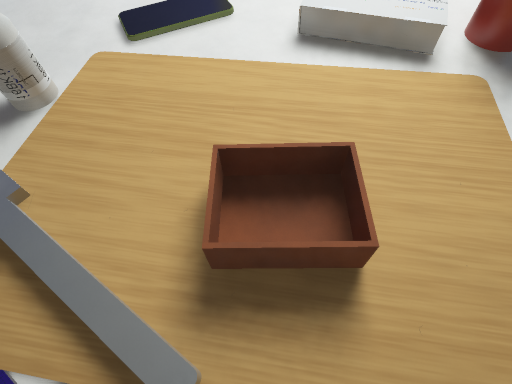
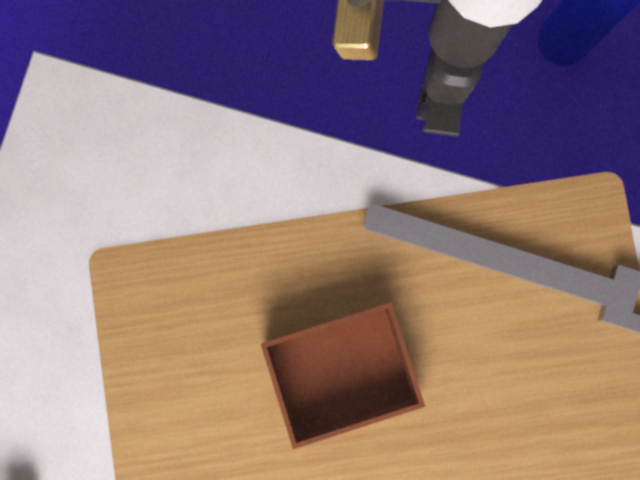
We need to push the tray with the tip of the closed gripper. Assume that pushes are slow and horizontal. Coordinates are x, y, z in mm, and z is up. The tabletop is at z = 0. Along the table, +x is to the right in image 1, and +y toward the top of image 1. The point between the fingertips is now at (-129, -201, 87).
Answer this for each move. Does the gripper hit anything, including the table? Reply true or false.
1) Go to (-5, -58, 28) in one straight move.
true
